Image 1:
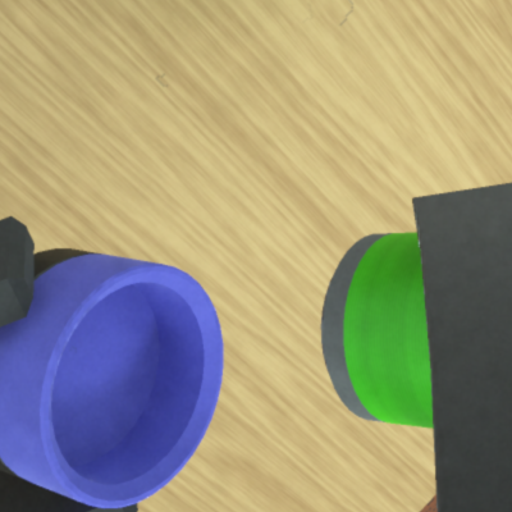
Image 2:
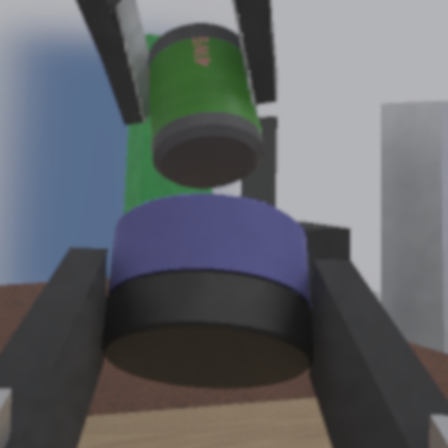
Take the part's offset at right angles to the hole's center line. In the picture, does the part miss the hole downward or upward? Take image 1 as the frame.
It misses upward in the picture.

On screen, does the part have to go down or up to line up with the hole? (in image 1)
Down

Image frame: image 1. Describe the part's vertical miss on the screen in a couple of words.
Too far up

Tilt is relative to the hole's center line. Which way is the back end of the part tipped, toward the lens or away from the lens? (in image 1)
Toward the lens

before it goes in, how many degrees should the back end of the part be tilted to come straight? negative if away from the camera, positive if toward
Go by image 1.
-3°

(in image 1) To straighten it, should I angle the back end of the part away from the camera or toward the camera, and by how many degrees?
Away from the camera, 3 degrees

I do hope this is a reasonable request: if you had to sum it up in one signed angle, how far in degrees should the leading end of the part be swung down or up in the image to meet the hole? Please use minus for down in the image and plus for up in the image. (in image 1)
+6°

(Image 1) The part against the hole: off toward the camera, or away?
away
